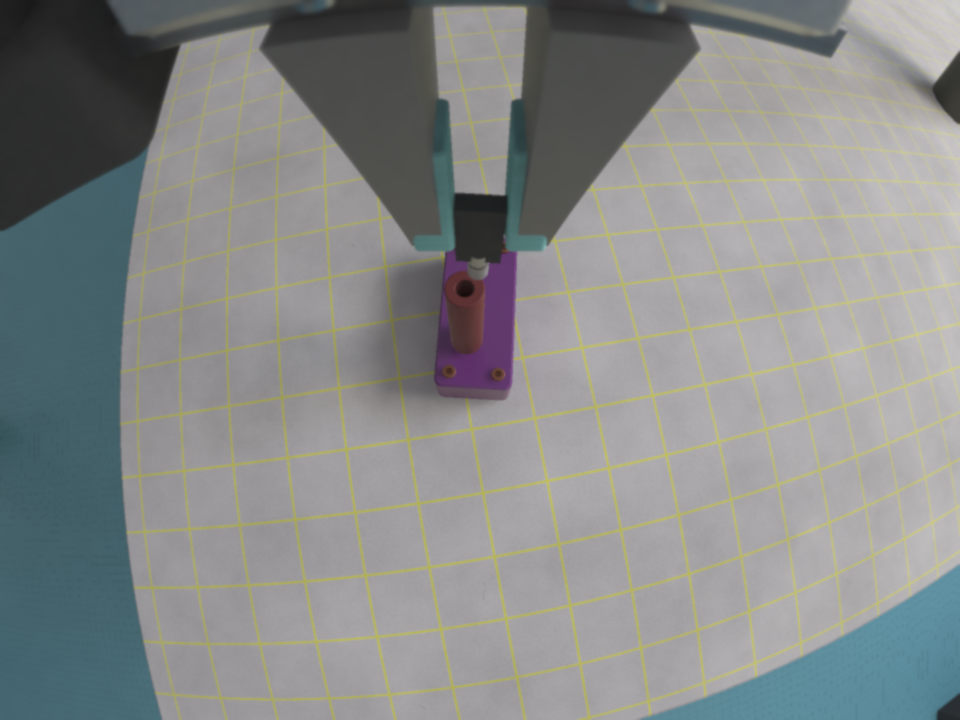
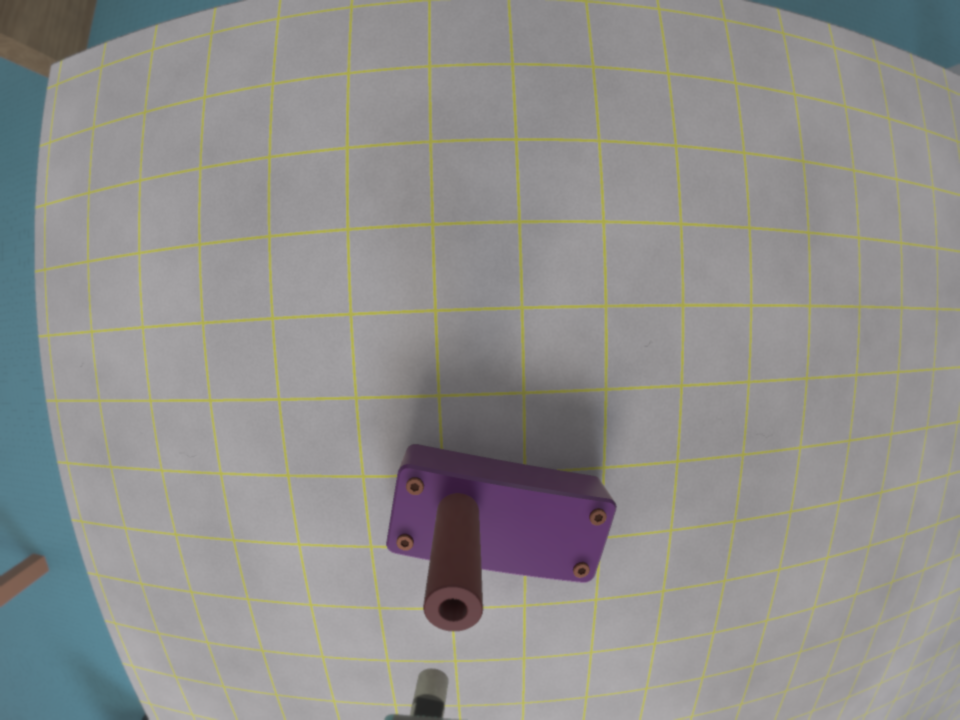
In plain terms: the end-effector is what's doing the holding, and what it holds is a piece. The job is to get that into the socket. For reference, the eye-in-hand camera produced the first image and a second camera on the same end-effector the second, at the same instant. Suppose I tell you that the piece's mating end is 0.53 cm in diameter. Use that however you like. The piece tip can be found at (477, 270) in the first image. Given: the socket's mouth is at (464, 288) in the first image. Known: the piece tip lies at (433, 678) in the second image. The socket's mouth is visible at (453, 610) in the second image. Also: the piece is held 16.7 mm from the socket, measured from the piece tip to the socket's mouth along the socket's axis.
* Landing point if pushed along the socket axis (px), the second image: (438, 622)
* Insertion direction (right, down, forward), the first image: [-0.01, 0.27, 0.96]
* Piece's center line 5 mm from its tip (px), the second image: (429, 697)
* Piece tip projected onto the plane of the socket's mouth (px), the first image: (477, 296)

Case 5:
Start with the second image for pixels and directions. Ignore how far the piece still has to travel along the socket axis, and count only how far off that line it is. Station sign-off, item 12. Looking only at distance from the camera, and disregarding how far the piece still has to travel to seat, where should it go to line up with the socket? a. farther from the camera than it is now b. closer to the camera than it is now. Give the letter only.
b
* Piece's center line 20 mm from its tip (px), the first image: (479, 236)

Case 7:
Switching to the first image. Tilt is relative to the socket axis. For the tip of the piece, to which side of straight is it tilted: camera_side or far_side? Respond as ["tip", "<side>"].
["tip", "far_side"]

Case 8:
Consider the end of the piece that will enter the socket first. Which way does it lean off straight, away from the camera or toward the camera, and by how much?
Away from the camera, 3°
